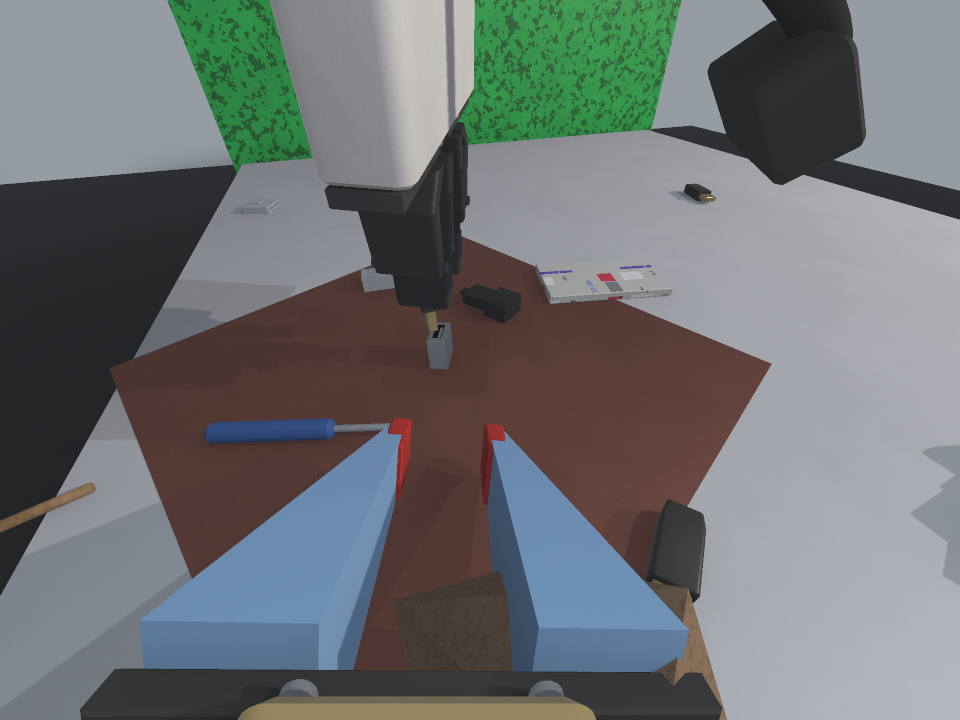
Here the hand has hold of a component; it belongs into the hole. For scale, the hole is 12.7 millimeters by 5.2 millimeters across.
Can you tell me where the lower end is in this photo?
(431, 326)
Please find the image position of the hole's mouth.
(438, 331)
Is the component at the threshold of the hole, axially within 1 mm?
no
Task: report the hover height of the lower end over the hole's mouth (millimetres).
5
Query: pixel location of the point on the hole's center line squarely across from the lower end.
(437, 323)
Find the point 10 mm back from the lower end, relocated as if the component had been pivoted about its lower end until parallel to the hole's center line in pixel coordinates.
(430, 310)
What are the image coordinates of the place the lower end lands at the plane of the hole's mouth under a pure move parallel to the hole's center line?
(432, 333)
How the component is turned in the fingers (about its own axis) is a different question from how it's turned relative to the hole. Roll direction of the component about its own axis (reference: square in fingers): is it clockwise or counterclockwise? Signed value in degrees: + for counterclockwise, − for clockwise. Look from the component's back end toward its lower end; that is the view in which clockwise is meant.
25
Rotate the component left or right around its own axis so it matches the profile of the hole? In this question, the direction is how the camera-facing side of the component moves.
left
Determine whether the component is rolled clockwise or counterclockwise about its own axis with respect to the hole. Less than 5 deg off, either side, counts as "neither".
counterclockwise
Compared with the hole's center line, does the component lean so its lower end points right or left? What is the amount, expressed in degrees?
1 deg right
